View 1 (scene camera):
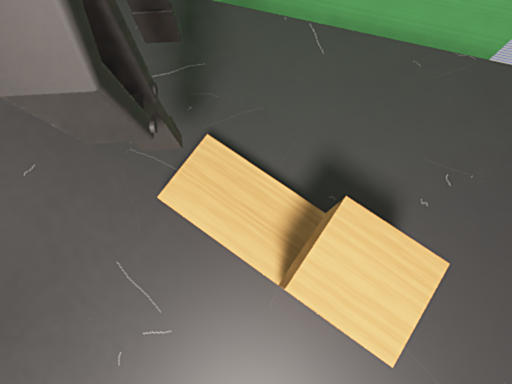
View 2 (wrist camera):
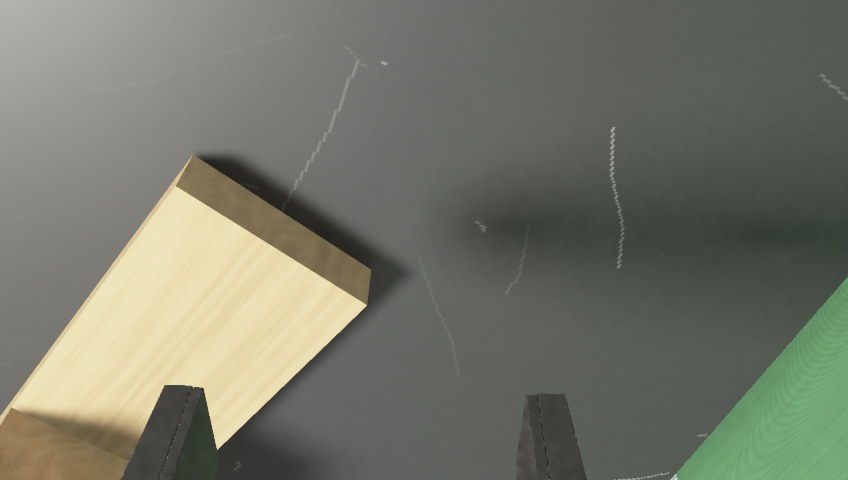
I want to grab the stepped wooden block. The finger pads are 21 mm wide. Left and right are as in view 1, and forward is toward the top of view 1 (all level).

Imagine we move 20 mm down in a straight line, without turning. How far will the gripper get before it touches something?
All the way
